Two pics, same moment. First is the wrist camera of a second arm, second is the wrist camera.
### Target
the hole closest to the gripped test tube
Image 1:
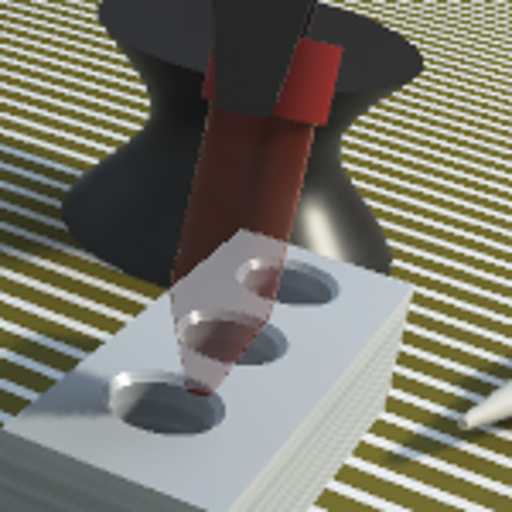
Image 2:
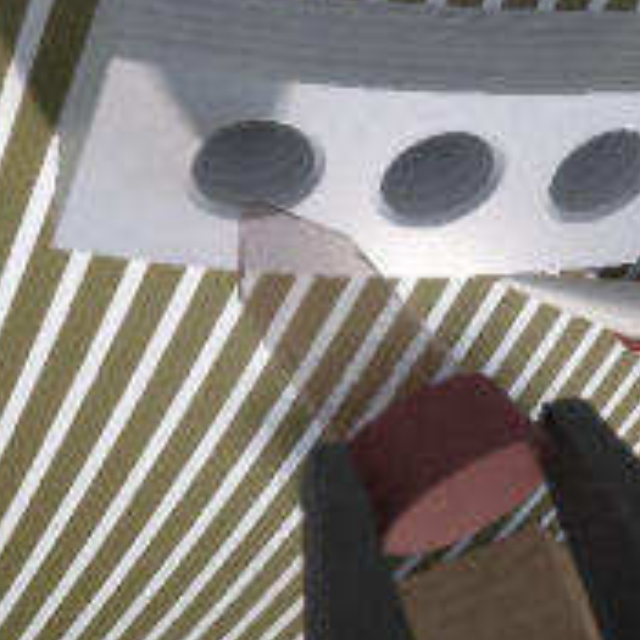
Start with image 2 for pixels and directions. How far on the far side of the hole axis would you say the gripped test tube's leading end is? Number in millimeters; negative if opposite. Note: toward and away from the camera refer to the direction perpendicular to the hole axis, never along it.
4.4

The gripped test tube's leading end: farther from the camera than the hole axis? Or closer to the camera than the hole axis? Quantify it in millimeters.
4.4 mm farther

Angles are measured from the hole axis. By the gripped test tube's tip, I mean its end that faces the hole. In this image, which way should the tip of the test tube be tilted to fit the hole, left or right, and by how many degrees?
Right, 15 degrees

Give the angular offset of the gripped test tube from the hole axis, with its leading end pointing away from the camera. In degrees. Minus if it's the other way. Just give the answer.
-4

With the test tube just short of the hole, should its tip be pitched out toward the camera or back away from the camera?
Back away from the camera

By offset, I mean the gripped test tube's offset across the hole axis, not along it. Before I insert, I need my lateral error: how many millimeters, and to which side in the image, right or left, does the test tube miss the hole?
1.2 mm, left

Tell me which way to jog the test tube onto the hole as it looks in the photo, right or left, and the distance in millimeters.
Right, 1.2 millimeters
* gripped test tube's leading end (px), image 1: (198, 392)
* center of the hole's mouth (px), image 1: (164, 401)
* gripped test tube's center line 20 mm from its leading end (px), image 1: (231, 254)
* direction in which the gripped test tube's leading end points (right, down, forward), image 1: [-0.19, 0.97, 0.18]
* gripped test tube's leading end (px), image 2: (252, 211)
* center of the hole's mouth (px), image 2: (254, 171)
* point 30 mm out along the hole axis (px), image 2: (292, 337)
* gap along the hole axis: 2.9 mm
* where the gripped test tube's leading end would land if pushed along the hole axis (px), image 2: (249, 197)
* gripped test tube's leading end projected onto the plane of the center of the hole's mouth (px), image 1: (195, 410)
